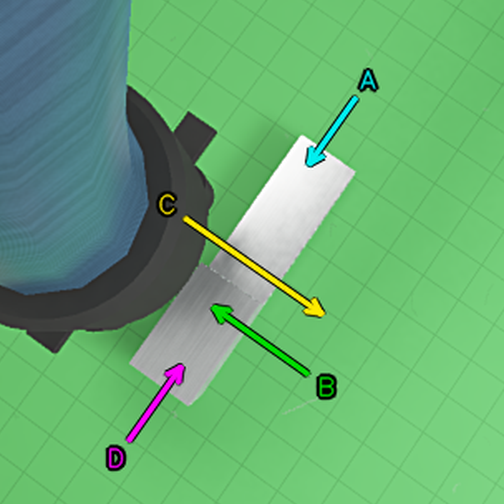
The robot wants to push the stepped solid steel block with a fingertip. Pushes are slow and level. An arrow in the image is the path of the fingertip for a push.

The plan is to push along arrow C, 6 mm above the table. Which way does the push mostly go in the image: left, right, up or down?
right

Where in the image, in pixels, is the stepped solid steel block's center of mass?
(229, 293)

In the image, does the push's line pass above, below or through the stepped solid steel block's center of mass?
Above it

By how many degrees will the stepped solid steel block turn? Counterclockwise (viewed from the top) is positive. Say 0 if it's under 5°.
-48
